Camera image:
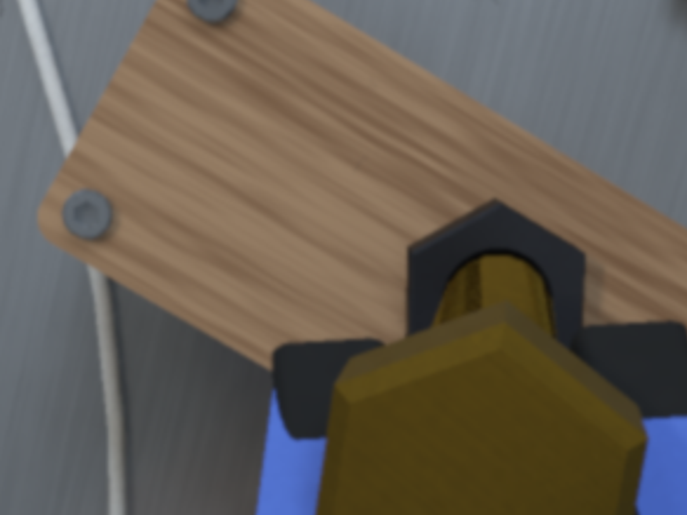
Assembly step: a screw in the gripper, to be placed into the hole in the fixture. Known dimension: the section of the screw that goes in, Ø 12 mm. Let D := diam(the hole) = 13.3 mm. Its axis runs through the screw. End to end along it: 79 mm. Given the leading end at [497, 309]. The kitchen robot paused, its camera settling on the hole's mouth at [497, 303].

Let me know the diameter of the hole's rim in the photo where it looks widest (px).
112

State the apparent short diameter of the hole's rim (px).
109

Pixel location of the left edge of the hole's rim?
[441, 303]

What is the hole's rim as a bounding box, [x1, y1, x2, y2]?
[441, 248, 552, 357]

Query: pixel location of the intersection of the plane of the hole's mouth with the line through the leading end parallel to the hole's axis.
[478, 286]

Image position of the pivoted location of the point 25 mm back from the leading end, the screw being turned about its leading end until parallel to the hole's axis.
[532, 355]

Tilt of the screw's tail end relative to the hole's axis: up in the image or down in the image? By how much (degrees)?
1° up

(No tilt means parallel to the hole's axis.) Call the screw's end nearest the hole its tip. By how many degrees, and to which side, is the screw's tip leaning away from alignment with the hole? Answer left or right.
8 degrees, right

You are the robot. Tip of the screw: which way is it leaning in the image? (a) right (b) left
a

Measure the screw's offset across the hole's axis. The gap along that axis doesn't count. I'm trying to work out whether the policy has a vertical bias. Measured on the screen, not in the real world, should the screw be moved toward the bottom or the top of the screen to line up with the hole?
Bottom

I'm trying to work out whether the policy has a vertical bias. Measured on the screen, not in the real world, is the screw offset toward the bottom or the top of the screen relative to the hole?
Top
